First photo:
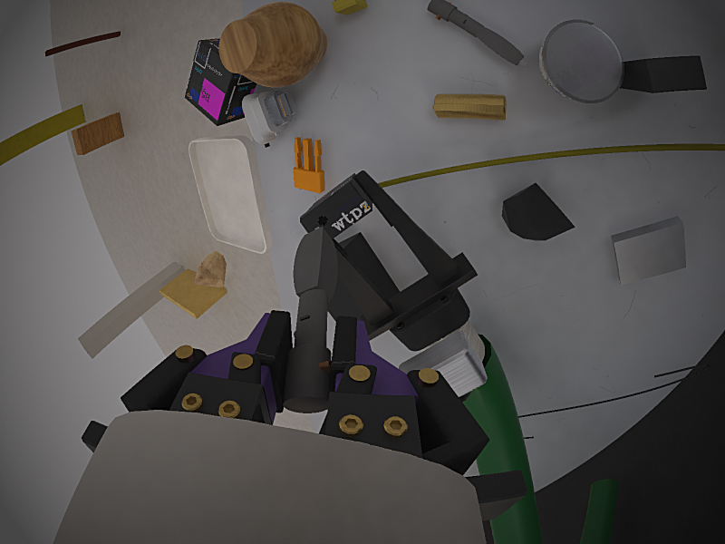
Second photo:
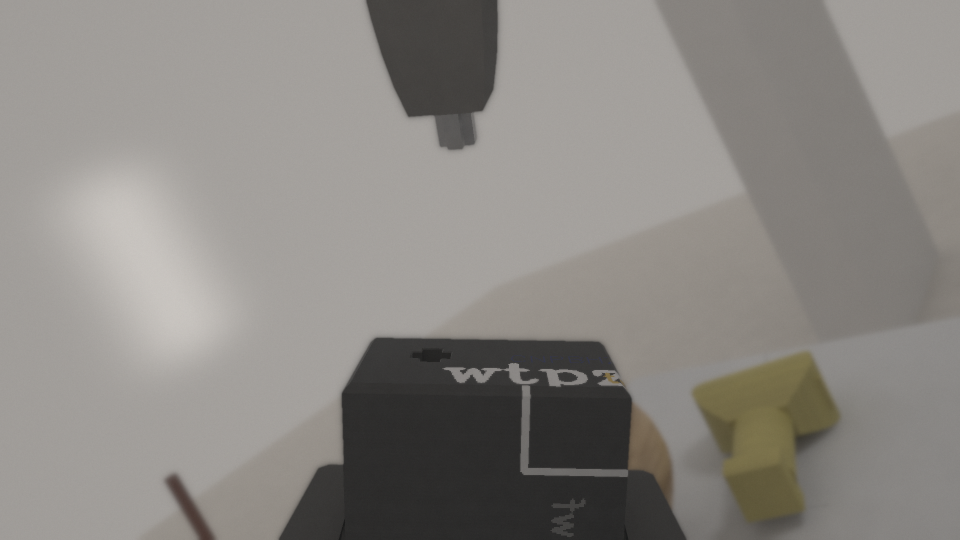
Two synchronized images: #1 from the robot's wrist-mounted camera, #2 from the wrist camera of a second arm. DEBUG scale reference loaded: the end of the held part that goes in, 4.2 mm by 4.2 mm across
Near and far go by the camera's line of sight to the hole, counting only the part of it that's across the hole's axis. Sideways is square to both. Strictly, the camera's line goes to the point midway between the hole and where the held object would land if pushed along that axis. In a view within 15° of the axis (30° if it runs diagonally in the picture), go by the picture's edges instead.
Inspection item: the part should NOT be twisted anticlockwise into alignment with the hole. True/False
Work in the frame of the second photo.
False
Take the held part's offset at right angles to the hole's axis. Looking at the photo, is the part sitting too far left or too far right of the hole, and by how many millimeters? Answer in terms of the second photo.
Too far right, 3.2 mm
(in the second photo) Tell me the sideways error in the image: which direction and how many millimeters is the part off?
Right, 3.2 mm
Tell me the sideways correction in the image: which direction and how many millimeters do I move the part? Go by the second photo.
Left, 3.2 mm
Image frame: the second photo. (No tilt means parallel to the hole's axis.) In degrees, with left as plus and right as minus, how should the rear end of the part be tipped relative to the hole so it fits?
-9°
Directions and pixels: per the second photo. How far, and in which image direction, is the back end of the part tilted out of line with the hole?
9° to the left
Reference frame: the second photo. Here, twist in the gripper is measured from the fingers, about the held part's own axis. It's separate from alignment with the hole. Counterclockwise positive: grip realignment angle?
-31°
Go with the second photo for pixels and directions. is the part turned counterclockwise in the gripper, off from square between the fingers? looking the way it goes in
yes
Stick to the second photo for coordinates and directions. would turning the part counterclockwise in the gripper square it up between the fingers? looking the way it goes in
no
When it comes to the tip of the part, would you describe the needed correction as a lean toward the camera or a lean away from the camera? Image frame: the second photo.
Toward
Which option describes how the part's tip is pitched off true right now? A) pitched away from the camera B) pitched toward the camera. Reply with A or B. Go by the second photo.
A
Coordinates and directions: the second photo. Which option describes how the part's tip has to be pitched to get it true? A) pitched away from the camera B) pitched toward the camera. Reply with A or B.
B
